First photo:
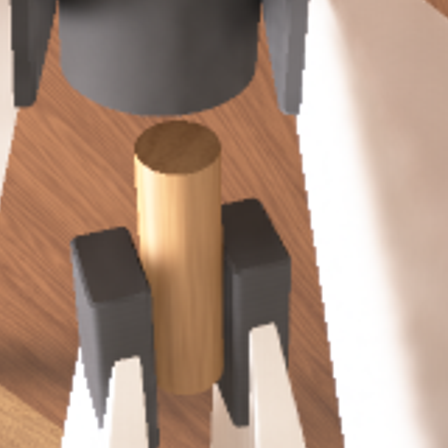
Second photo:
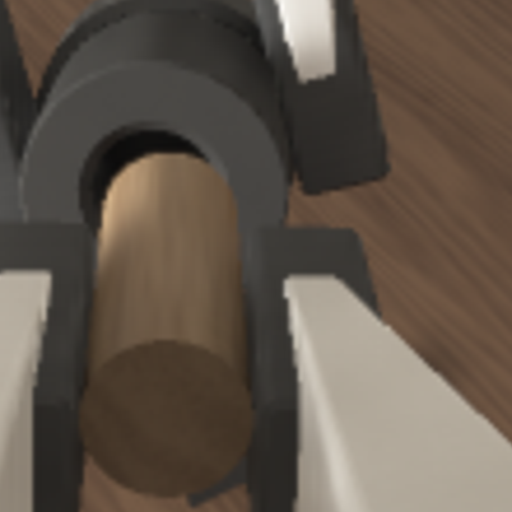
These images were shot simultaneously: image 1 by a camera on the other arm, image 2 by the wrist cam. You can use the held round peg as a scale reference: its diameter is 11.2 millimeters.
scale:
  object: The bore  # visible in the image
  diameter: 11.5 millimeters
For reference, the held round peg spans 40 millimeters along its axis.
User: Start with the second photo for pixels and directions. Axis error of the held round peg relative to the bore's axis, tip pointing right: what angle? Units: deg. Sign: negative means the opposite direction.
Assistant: -3

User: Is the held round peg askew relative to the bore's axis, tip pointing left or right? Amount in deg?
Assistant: 3° left

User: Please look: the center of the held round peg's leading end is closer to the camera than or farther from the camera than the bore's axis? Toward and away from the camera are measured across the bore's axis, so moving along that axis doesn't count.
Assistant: closer

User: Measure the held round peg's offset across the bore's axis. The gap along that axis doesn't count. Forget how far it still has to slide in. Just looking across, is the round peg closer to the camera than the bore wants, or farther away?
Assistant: closer
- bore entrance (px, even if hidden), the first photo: [158, 60]
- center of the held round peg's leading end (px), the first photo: [177, 146]
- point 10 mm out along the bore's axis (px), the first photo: [156, 125]
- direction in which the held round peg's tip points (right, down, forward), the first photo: [-0.04, -0.88, -0.47]
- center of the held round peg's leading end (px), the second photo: [170, 217]
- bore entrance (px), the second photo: [153, 194]
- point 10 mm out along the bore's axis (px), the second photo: [144, 231]
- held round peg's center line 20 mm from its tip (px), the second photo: [168, 306]
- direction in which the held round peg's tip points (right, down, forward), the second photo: [0.02, -0.40, 0.91]
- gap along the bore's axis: 12.2 mm
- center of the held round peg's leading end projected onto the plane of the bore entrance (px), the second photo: [179, 173]
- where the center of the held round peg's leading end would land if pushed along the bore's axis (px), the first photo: [180, 67]

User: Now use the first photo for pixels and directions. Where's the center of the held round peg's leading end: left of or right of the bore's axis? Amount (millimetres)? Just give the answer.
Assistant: 2.8 mm right
